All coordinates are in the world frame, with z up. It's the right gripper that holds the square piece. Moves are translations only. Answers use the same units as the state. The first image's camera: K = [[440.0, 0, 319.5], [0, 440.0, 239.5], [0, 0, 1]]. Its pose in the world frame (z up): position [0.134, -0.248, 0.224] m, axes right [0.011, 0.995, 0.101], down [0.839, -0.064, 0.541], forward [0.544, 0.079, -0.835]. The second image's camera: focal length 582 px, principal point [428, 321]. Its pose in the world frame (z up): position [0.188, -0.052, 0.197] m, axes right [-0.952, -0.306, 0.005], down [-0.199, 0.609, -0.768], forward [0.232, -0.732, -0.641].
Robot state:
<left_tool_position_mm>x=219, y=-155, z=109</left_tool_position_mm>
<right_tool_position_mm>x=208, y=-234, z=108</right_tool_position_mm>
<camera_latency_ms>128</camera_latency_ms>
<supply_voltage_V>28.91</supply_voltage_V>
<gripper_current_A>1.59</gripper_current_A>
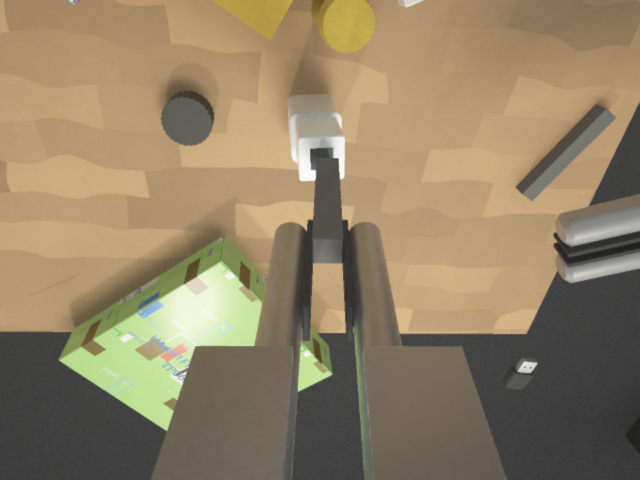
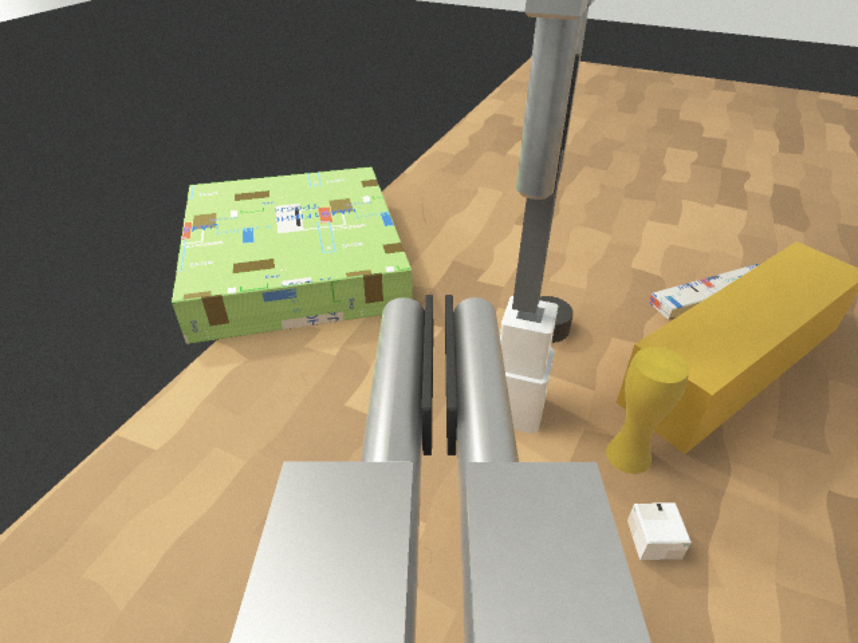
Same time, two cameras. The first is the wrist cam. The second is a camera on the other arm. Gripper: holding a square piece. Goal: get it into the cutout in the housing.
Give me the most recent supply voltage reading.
28.91 V
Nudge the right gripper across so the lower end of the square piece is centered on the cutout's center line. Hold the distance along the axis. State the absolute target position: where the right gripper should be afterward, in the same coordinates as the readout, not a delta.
x=206, y=-236, z=108
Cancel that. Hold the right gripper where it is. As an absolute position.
x=208, y=-234, z=108
